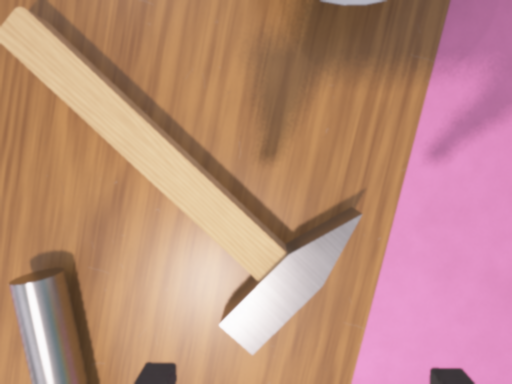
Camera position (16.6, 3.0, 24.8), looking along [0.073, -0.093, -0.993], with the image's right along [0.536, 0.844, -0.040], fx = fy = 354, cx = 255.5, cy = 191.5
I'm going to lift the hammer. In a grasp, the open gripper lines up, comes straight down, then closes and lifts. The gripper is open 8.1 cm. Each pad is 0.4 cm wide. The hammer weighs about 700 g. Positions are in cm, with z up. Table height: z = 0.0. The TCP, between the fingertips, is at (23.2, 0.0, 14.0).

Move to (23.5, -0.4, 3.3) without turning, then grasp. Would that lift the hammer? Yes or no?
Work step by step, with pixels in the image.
Open fingertips: (218, 275) and (348, 276)
Their height above the table: 3.3 cm
Way in: clear.
Between the pads: nothing. They close 0.4 cm short of it.
Answer: No

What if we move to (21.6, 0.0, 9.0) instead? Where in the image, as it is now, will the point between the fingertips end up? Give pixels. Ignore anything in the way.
(273, 278)

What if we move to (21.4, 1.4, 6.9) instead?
(293, 247)

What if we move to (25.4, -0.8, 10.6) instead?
(305, 375)

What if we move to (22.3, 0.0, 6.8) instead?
(279, 274)

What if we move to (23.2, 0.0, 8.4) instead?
(291, 301)
